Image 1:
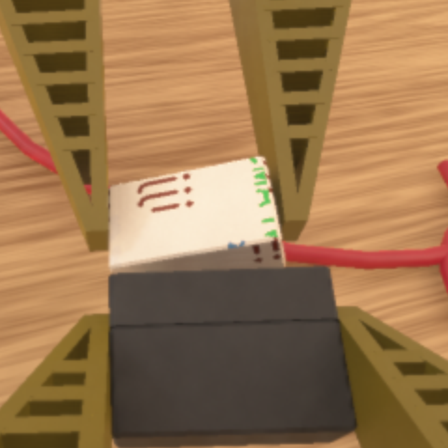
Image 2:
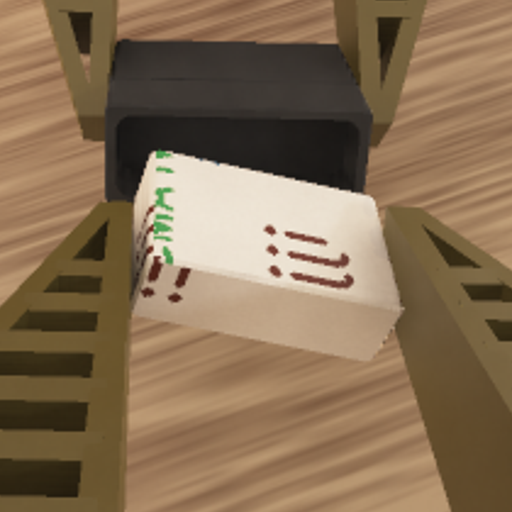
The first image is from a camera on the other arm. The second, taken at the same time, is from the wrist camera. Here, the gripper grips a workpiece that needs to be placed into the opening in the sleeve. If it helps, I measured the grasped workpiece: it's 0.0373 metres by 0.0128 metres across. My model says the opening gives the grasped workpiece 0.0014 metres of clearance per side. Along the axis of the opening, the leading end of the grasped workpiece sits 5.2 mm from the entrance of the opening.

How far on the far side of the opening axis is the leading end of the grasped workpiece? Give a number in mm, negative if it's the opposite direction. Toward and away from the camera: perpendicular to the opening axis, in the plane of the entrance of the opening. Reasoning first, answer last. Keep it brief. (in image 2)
Image 2: leading end at [253, 199], opening at [235, 159]
Image 1: leading end at [197, 268], opening at [214, 284]
Let g be the gap along the axis, d the offset away from image 2's camera, and s the offset to the right in image 2
s ≈ 1.9 mm
In image 2 it looks 6.7 mm out along the axis: 0.48 g + 0.88 d - 0.01 s = 6.7
In image 1 it looks 3.7 mm out along the axis: 0.95 g - 0.3 d + 0.1 s = 3.7
Solving: g = 5.2 mm, d = 4.8 mm
Final answer: 4.8
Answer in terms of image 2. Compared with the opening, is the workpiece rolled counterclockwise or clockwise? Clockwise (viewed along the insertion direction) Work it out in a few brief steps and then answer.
Across its leading end, its midline runs from [146, 176] to [358, 222]
Matched to the opening, that would run from [142, 196] to [365, 202]
So it's rolled about 14° clockwise
Final answer: Clockwise
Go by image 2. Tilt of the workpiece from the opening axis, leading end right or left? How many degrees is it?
Right, 2°
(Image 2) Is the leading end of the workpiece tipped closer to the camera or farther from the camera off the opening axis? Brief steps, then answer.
Leading end at [253, 199]
20 mm back along its center line: [263, 296]
If it were straight, that would be at [265, 273]
The difference has a component of 24.3 px farther from the camera
At about 5.82 px/mm, that's 24.3 / 5.82 = 4.2 mm
Its tail end leans asin(4.2 / 20) = 12° that way, so its leading end points closer to the camera
Final answer: Closer
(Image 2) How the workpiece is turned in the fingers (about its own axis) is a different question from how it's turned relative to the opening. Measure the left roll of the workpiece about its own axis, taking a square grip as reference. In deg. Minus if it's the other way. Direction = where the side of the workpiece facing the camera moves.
-14
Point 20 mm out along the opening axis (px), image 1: [206, 198]
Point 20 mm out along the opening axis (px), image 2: [245, 226]
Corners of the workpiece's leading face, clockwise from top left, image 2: [155, 149], [372, 197], [345, 246], [137, 201]
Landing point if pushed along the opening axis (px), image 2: [250, 183]
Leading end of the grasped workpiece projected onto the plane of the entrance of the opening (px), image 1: [199, 291]
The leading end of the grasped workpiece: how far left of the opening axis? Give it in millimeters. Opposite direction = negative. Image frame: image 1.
3.2
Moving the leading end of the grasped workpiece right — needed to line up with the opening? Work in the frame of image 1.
Yes
